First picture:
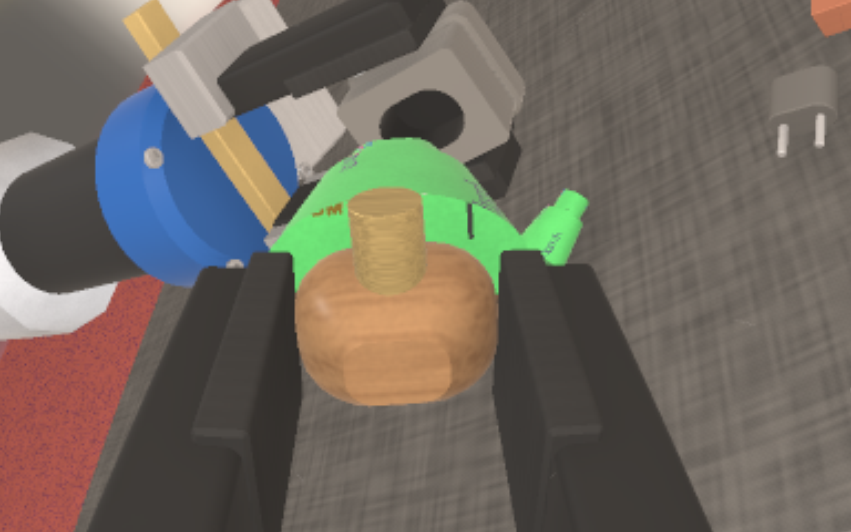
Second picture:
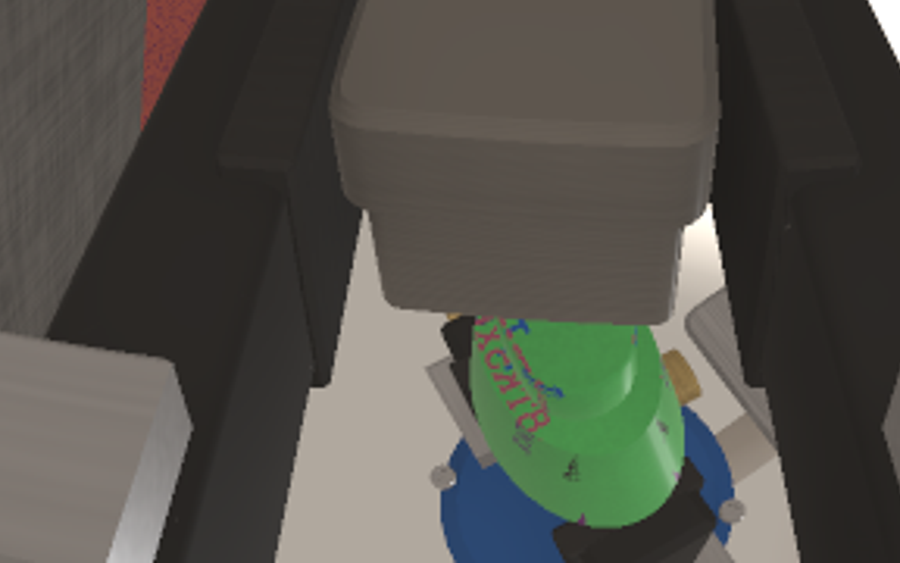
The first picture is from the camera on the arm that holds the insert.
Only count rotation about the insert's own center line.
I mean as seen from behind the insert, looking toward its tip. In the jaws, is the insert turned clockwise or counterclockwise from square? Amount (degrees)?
counterclockwise, 4°

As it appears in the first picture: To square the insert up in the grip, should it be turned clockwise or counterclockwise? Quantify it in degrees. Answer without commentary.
clockwise, 4°

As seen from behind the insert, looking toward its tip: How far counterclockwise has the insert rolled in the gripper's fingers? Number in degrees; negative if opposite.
4
